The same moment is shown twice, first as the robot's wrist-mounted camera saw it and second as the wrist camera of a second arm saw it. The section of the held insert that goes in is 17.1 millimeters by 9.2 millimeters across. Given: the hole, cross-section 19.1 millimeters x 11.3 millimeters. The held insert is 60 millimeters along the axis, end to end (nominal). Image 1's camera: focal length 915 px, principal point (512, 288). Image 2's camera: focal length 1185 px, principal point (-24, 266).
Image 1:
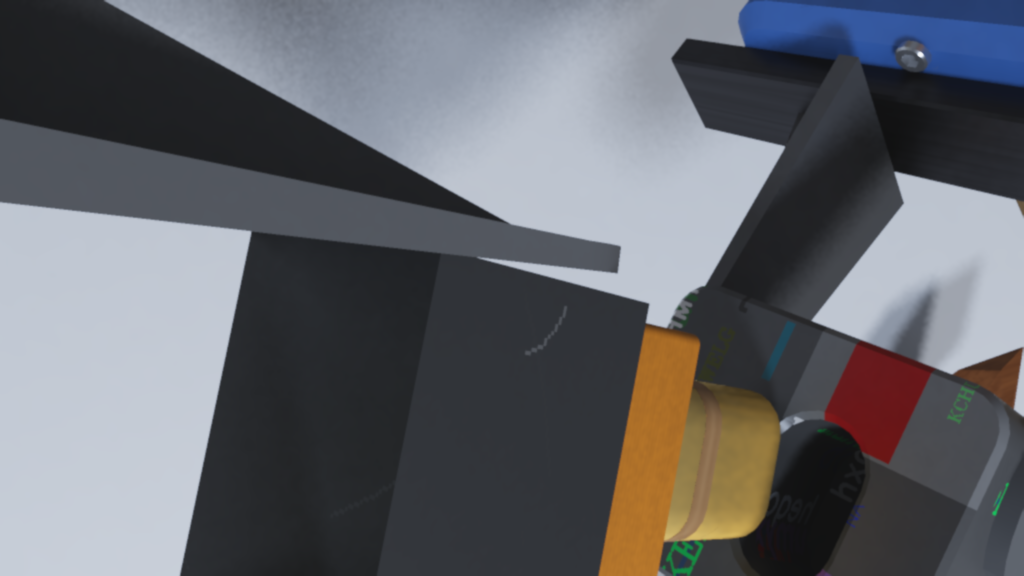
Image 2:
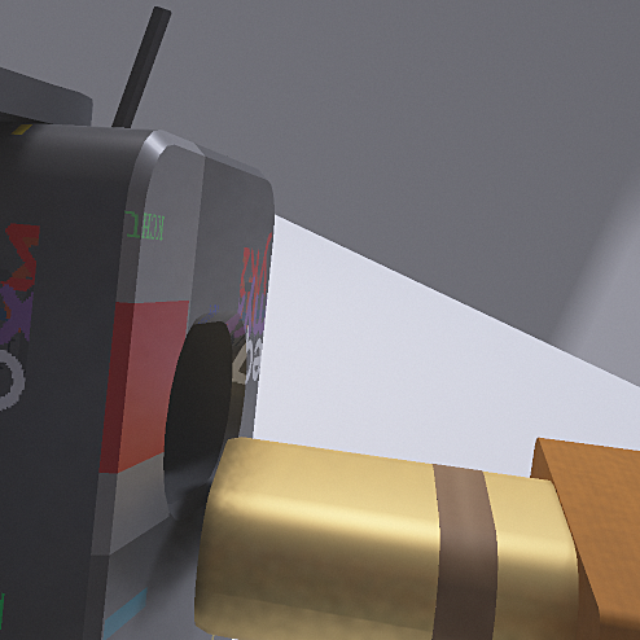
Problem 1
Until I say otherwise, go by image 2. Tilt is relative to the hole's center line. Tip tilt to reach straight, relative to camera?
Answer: 7° away from the camera.
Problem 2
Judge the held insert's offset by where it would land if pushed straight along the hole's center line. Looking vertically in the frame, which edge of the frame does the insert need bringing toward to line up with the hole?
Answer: The top edge
